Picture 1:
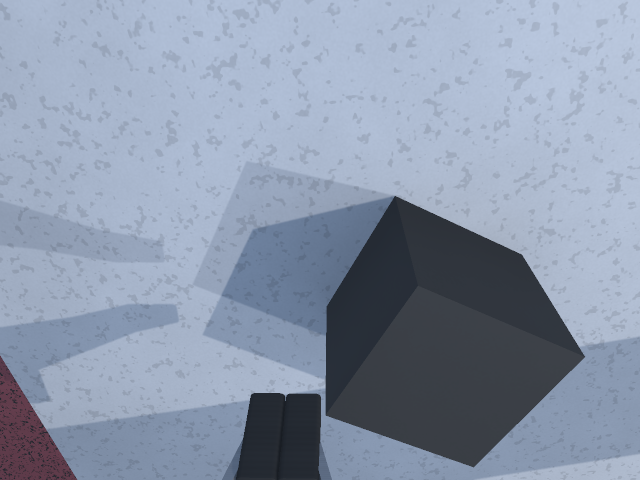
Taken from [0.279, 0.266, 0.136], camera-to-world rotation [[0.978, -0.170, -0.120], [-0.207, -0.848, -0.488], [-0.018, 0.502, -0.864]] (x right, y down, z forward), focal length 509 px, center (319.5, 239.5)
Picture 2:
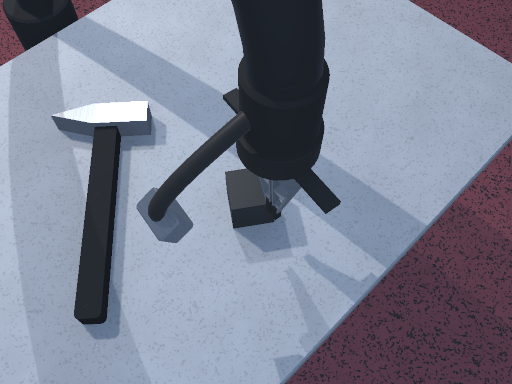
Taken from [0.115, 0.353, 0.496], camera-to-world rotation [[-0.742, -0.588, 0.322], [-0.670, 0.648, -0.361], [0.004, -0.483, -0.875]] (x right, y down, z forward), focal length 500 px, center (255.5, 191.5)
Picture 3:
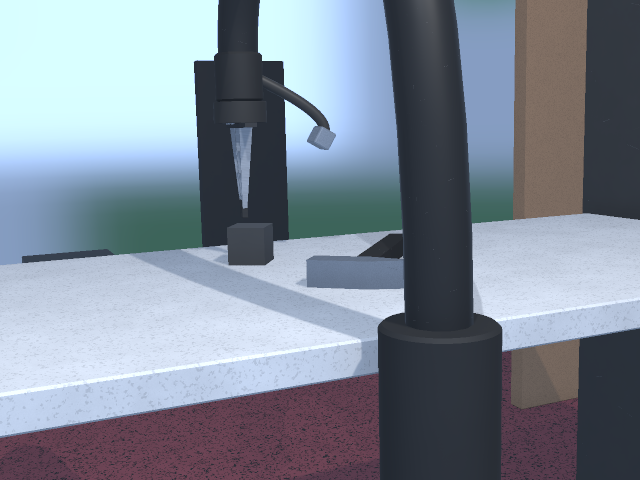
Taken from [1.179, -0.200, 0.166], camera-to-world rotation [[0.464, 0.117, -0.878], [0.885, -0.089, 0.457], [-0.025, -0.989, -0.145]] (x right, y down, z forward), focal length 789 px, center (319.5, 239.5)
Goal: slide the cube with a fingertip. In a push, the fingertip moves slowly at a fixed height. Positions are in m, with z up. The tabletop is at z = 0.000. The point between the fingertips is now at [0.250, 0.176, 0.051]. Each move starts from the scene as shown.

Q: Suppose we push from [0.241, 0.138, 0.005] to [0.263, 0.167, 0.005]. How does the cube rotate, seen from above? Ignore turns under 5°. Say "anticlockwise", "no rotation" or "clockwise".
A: clockwise

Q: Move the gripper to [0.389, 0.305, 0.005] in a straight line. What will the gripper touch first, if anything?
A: The cube

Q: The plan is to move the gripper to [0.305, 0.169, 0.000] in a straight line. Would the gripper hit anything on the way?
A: Yes.

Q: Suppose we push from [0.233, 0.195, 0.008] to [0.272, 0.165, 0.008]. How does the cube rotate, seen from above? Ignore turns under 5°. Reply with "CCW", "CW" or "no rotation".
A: CCW

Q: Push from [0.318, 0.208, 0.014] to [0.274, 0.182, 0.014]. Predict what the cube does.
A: It slides, and turns counterclockwise by about 40° (seen from above).
